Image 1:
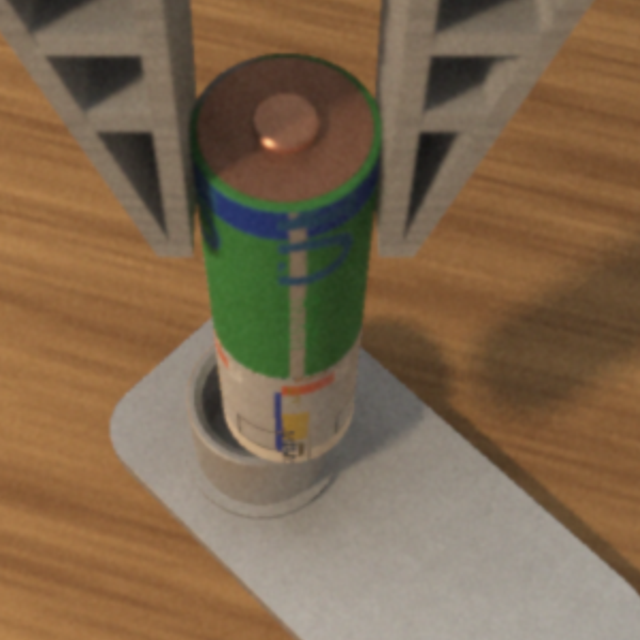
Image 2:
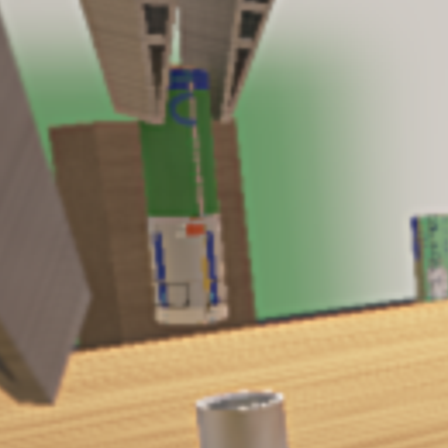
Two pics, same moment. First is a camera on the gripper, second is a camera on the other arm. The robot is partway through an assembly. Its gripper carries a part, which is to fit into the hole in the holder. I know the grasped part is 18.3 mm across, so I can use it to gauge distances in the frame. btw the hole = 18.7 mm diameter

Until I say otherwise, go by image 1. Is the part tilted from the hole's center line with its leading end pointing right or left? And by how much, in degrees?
right, 0.3 degrees
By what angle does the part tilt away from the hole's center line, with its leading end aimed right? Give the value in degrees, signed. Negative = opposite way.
0.3
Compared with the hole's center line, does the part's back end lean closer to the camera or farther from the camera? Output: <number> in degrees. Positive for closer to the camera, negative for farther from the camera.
-2.1
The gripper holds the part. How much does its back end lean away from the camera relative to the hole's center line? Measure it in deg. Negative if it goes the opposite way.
2.1
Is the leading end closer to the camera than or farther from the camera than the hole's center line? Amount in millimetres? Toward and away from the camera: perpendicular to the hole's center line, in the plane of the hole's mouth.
closer, 10 mm
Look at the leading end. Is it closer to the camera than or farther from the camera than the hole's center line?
closer
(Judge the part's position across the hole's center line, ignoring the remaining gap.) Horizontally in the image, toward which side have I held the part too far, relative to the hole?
The right.
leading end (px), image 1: [288, 402]
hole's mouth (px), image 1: [259, 394]
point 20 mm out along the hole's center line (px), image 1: [256, 344]
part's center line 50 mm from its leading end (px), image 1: [286, 212]
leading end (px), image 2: [192, 319]
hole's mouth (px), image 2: [239, 399]
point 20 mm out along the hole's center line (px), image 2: [231, 327]
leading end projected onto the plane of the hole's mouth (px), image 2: [202, 400]
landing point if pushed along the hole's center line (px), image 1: [288, 453]
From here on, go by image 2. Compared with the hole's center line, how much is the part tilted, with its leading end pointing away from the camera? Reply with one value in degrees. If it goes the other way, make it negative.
1.4
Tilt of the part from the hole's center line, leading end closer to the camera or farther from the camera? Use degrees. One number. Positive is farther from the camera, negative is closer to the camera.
1.4
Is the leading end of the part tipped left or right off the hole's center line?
left
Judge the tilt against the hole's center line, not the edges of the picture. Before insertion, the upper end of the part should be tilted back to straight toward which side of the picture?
Left
